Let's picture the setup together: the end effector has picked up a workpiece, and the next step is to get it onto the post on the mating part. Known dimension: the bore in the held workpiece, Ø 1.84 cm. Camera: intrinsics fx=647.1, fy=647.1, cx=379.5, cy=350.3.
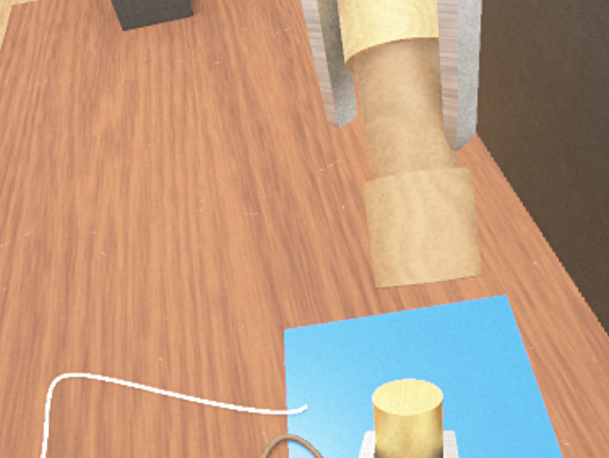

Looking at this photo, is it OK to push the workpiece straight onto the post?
Not yet. Tilt the workpiece's tail end 5° right and 18° towards the camera, pivoting on its leading end. Move the workpiece 5.9 mm left and 4.3 mm away from the camera. Then guide it straight on.
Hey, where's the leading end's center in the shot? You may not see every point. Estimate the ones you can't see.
[428, 281]
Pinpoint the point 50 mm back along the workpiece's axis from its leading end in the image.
[402, 51]
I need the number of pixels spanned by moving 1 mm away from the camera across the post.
2.0
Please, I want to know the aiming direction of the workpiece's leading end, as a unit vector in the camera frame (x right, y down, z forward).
[0.12, 0.98, 0.13]
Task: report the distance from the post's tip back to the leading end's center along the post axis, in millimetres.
32.4 mm
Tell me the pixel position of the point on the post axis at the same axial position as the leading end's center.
[402, 276]
